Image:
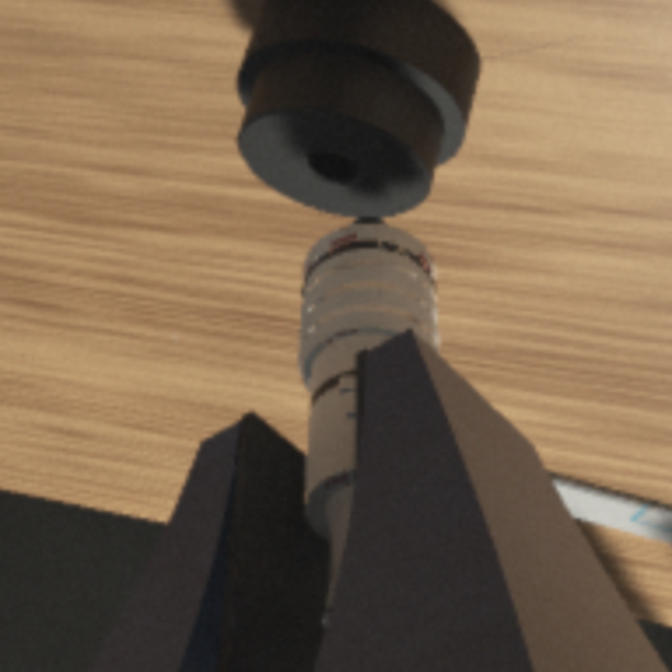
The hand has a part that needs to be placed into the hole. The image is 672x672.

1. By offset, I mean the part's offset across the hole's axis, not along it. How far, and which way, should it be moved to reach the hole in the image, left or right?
5.2 mm left

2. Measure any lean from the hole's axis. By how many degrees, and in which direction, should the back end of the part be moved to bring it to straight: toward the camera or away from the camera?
24°, away from the camera

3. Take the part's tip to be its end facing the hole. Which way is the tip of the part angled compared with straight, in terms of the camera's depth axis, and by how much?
Away from the camera, 24°

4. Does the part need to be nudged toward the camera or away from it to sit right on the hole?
Toward it

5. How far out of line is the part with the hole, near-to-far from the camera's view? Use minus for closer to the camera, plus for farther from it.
+4.3 mm

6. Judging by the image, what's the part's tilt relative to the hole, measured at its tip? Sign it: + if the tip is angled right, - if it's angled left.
-10°

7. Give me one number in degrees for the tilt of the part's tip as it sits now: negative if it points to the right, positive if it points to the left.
+10°
